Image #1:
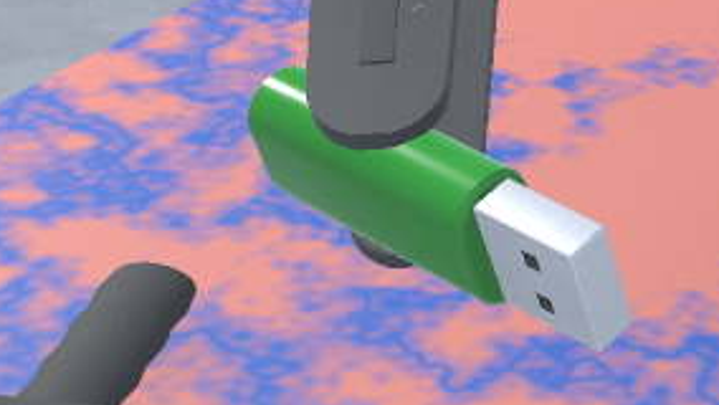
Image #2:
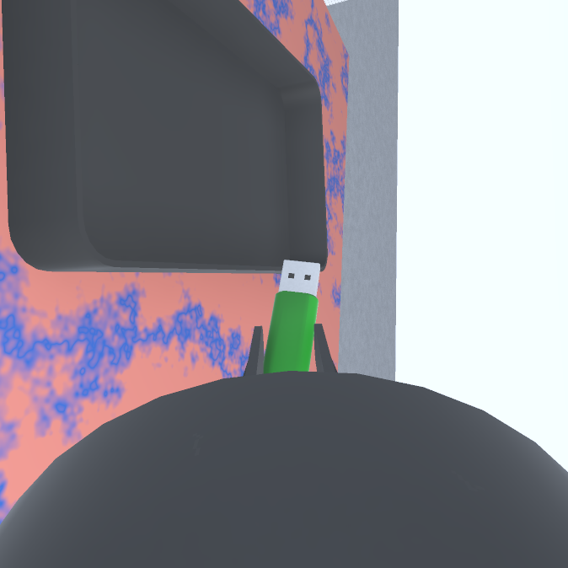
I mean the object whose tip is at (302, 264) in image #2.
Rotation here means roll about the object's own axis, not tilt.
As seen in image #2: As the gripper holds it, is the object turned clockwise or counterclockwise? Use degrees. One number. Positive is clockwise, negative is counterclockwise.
-2.9
